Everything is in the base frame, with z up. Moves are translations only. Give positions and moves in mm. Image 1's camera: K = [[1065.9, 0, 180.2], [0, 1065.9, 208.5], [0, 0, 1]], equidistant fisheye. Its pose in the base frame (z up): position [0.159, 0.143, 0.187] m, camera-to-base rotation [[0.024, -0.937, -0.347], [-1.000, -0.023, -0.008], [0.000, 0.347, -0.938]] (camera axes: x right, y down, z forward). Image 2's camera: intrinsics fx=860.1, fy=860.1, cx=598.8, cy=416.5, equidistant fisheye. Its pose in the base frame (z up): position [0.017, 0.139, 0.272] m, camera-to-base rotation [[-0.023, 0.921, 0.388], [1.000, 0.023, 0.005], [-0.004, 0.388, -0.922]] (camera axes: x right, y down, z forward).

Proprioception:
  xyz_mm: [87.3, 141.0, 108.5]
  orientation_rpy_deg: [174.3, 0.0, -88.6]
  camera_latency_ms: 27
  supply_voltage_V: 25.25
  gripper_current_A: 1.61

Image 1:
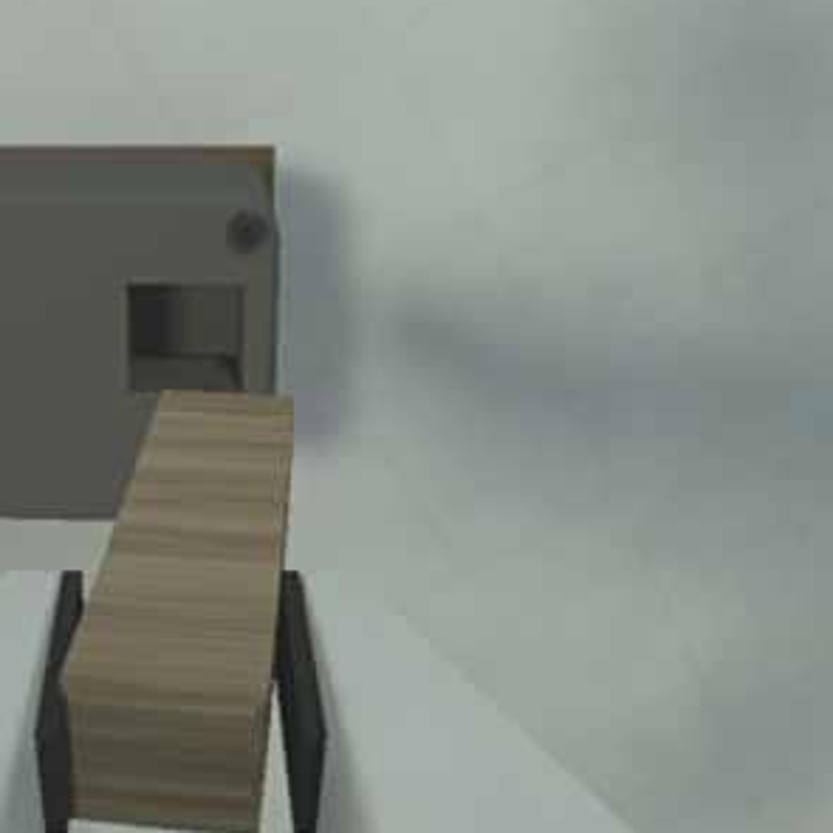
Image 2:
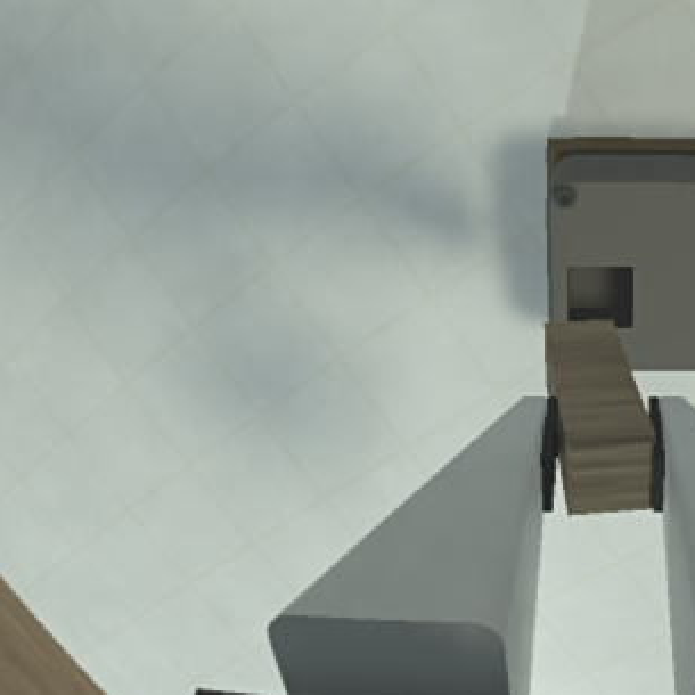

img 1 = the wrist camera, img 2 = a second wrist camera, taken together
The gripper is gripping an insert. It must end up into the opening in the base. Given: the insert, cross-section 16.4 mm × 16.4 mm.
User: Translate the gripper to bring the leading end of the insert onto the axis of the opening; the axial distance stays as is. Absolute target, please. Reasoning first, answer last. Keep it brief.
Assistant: Now at [87.3, 141.0, 108.5]
Move by [0.1, 5.3, 0.0]
x: 87.3 + 0.1 = 87.4
y: 141.0 + 5.3 = 146.3
z: 108.5 + 0.0 = 108.5
Answer: [87.4, 146.3, 108.5]
